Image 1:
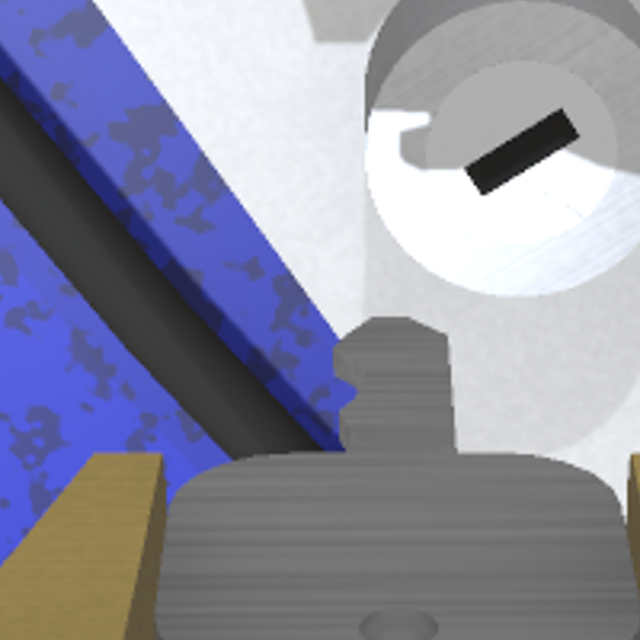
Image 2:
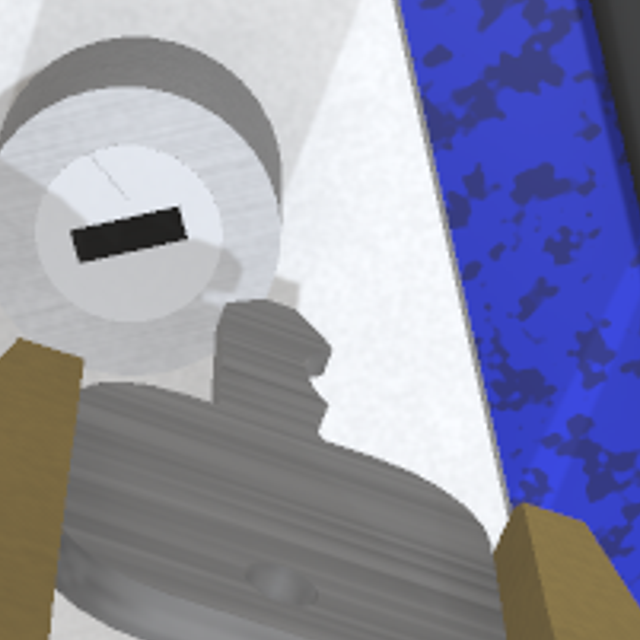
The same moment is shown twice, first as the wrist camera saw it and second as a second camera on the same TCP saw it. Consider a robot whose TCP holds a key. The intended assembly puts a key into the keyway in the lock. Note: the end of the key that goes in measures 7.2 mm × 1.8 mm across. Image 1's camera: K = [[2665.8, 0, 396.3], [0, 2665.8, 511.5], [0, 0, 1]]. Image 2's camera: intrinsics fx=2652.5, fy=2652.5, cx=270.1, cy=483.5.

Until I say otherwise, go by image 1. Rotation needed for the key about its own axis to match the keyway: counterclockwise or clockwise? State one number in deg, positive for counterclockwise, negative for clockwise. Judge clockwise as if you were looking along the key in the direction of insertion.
33
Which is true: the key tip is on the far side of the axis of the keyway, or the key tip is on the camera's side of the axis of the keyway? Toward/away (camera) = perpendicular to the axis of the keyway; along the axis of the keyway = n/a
far side
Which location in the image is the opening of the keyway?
(521, 152)
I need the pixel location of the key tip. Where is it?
(389, 329)
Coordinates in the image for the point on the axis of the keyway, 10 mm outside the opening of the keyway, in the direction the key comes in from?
(530, 205)
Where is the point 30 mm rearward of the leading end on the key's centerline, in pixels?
(395, 556)
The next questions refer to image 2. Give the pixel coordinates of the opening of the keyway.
(128, 234)
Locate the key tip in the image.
(275, 316)
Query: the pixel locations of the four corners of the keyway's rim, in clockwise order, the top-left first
(69, 230), (179, 205), (188, 239), (79, 263)
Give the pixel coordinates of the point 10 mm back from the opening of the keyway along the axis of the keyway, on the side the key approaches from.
(120, 284)
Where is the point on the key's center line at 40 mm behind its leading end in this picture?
(271, 607)
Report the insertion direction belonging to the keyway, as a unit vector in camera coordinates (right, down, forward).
[0.01, -0.42, 0.91]
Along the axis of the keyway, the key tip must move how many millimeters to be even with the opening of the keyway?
19.2 mm
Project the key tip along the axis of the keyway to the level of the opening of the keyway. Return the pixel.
(276, 216)
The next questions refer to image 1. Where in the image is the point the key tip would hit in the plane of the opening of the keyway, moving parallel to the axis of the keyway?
(386, 218)
